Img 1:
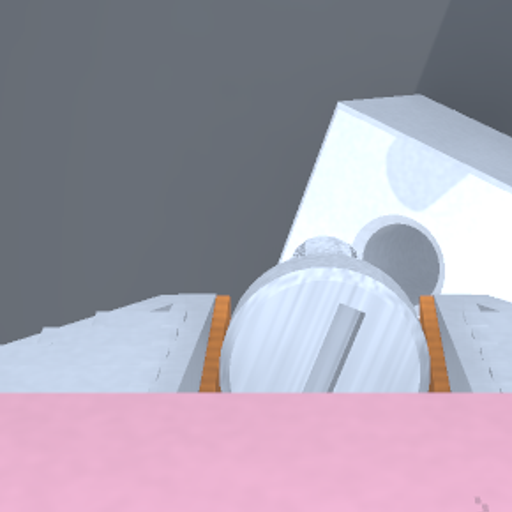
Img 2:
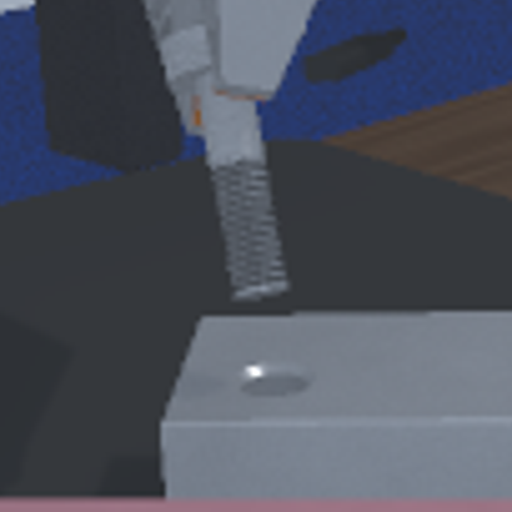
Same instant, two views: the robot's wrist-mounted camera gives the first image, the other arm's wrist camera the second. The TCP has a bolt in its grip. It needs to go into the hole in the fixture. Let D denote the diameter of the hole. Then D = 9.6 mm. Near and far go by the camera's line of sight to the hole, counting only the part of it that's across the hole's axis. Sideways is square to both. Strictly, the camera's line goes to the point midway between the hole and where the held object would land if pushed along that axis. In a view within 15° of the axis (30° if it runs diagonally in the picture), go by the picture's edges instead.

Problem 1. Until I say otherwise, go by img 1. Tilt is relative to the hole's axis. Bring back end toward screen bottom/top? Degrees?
Toward screen top, 10.8°

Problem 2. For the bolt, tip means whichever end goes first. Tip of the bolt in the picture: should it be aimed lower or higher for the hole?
lower

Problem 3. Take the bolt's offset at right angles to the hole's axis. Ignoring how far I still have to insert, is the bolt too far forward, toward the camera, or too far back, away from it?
It's too far back.

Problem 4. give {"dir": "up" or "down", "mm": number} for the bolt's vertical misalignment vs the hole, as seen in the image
{"dir": "up", "mm": 2.1}

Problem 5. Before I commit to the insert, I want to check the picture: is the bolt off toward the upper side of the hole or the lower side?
It's off toward the upper side in the picture.

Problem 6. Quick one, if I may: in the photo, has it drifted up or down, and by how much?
Up, 2.1 mm

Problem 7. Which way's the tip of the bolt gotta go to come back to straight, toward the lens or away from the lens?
Toward
